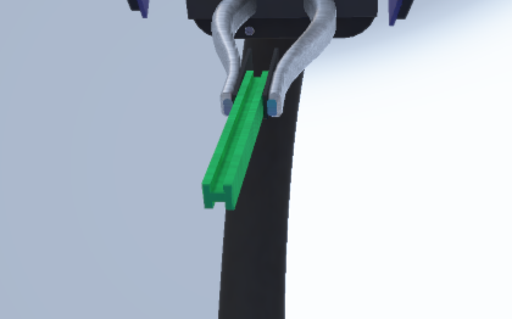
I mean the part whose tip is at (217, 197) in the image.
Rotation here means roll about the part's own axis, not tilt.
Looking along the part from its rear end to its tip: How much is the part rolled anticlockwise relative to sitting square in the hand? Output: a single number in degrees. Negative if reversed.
0

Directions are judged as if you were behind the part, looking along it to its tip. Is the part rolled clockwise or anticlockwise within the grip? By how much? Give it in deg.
0°

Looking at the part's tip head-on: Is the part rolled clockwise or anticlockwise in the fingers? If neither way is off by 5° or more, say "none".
none
